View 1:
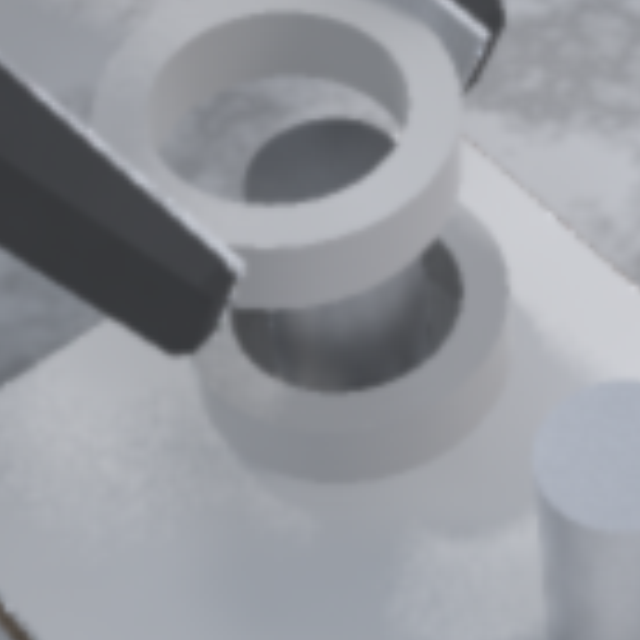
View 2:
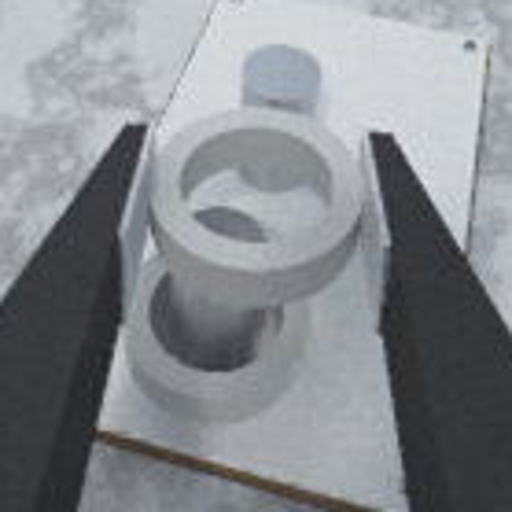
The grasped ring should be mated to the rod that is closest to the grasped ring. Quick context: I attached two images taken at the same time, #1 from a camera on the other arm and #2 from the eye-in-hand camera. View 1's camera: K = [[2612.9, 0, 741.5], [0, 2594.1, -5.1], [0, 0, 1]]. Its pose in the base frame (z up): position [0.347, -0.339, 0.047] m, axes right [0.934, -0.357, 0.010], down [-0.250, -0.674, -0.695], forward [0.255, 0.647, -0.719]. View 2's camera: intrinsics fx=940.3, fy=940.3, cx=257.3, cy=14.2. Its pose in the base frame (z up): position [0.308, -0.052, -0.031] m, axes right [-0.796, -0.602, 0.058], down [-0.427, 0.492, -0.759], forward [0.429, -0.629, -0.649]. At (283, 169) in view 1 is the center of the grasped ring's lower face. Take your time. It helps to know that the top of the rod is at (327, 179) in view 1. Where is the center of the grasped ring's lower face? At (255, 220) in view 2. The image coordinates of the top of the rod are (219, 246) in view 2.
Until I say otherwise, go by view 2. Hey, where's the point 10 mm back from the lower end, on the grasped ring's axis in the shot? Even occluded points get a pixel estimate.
(256, 184)

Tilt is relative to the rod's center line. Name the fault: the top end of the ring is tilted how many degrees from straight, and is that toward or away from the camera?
3 degrees away from the camera

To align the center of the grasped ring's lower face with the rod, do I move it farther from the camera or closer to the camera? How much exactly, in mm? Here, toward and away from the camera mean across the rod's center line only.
Closer, 0.4 mm

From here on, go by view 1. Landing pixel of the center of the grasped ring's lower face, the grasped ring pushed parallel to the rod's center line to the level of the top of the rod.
(292, 216)

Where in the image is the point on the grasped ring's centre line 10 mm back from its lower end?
(278, 110)

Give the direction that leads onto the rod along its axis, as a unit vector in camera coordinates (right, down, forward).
[-0.01, 0.69, 0.72]

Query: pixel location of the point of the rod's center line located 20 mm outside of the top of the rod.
(308, 63)

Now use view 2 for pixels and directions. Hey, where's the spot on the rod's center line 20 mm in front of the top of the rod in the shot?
(223, 180)

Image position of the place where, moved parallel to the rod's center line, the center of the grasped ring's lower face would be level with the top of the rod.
(252, 246)

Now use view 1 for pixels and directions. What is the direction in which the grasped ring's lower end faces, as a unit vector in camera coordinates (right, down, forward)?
[-0.07, 0.69, 0.72]
